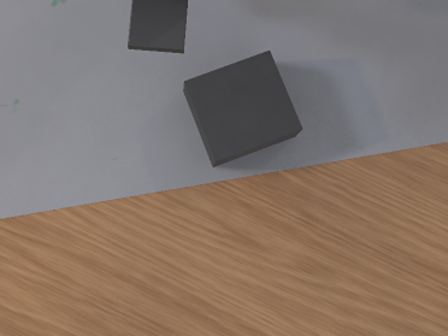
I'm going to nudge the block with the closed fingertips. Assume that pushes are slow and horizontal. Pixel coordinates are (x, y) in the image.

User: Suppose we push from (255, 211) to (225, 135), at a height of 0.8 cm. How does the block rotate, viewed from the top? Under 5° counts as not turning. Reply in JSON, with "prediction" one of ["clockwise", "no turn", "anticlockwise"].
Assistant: {"prediction": "clockwise"}
